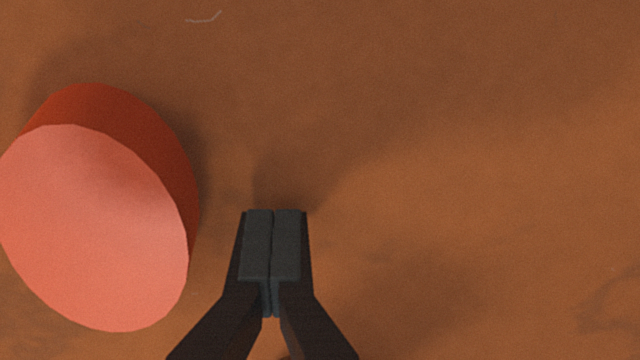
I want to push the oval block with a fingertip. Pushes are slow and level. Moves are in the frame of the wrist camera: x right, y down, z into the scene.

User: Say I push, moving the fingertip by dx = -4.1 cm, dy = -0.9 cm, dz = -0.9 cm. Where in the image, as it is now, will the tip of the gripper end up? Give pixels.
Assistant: (130, 201)

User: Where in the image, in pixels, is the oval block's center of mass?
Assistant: (106, 225)

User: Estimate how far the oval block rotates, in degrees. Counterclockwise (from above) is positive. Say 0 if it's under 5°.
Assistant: 17
